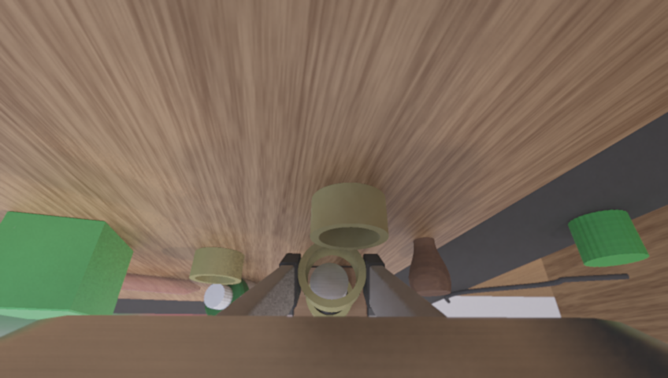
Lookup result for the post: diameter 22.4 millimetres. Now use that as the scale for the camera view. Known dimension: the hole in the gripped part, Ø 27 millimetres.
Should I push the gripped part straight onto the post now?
Yes. It's lined up and straight, so slide it straight on.
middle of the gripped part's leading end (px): (332, 279)
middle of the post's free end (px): (329, 281)
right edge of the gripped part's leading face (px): (362, 279)
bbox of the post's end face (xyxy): [310, 262, 348, 302]
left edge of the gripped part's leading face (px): (301, 278)
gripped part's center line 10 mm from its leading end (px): (332, 275)
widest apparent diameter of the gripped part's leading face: 63 px
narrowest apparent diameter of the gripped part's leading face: 61 px
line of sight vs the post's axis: 11 deg
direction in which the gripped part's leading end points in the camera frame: [-0.01, 0.48, 0.88]
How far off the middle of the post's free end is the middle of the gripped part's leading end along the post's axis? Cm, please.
Can't tell exactly from nearly end-on: about 0.00 to 1.30 cm. A look from the side would settle it.
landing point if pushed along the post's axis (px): (331, 281)
